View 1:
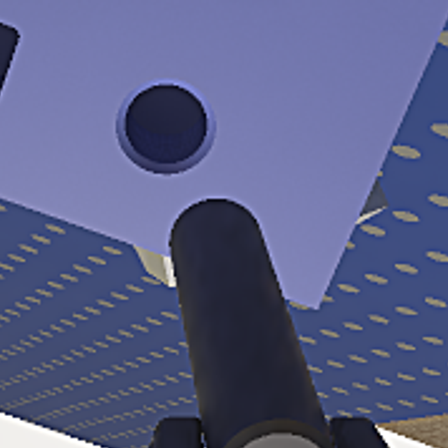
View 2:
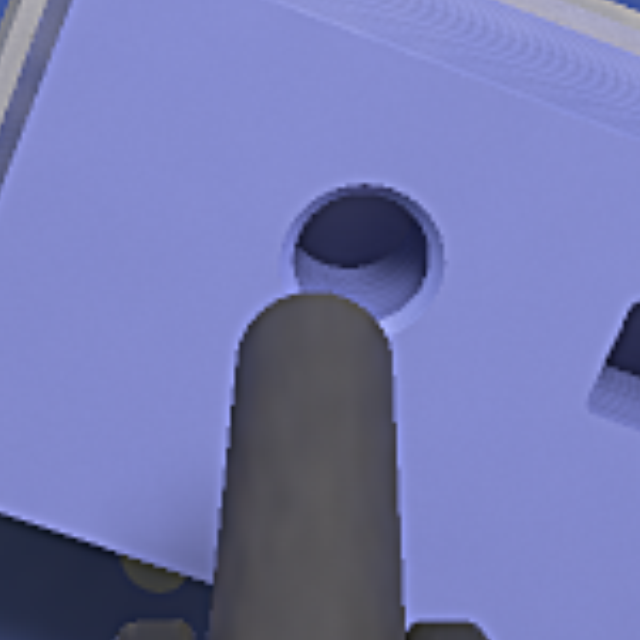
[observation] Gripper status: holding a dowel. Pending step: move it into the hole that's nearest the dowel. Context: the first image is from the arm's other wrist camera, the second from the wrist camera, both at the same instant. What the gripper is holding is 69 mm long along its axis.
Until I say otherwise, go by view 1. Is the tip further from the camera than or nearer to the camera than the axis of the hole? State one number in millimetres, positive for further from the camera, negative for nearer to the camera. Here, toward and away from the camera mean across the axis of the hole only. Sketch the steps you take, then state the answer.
View 1: tip at [214, 239], hole at [166, 126]
View 2: tip at [314, 360], hole at [362, 263]
Let g be the gap along the axis, d the offset away from view 1's camera, and s the offset to the right in view 1
s ≈ 6.9 mm
In view 1 it looks 15.6 mm out along the axis: 0.28 g + 0.96 d - 0.05 s = 15.6
In view 2 it looks 7.0 mm out along the axis: 0.34 g - 0.92 d - 0.2 s = 7.0
Solving: g = 38.9 mm, d = 5.3 mm
=> 5.3
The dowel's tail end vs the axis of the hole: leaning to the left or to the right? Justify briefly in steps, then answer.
Tip at [214, 239]
50 mm back along its center line: [256, 397]
If it were straight, that would be at [225, 396]
The difference has a component of 30.7 px to the right
At about 8.98 px/mm, that's 30.7 / 8.98 = 3.4 mm
Its tail end leans asin(3.4 / 50) = 4° that way, so its tip points to the left
=> Right
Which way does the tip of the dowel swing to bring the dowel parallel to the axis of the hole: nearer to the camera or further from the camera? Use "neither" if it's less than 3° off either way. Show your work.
Tip at [214, 239]
50 mm back along its center line: [256, 397]
If it were straight, that would be at [225, 396]
The difference has a component of 1.4 px further from the camera
At about 8.09 px/mm, that's 1.4 / 8.09 = 0.2 mm
Its tail end leans asin(0.2 / 50) = 0° that way
=> neither
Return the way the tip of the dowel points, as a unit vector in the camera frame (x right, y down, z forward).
[-0.12, -0.37, 0.92]
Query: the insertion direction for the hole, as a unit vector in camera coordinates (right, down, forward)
[-0.05, -0.37, 0.93]
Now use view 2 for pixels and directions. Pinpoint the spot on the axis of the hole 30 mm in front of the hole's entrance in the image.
[387, 376]
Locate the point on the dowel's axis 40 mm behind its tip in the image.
[308, 567]
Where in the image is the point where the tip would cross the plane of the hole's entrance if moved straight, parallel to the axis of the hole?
[291, 214]
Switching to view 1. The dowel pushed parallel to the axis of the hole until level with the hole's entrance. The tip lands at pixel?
[209, 156]
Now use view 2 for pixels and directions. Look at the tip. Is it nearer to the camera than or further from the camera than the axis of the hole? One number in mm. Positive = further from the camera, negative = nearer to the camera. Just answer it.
-6.3
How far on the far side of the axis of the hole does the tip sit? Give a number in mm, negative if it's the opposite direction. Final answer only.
-6.3
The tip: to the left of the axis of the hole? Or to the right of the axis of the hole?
Left
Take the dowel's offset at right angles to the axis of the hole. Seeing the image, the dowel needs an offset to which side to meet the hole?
The right
